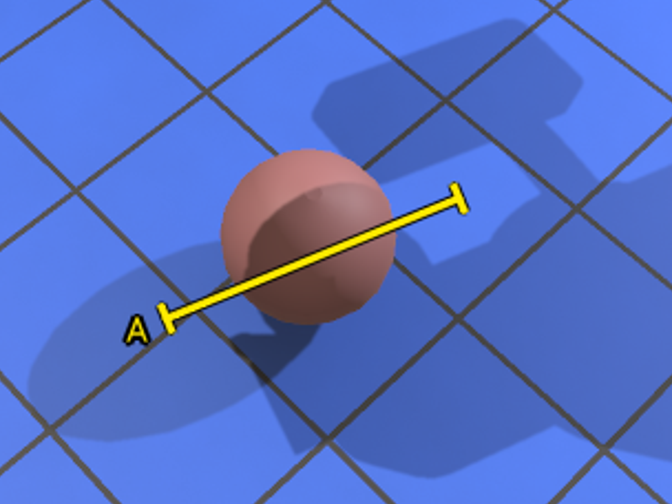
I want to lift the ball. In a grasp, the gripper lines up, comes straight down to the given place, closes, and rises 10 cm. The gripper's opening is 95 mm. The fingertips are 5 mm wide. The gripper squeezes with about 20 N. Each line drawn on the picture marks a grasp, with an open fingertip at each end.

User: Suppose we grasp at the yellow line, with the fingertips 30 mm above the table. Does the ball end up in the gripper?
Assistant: Yes
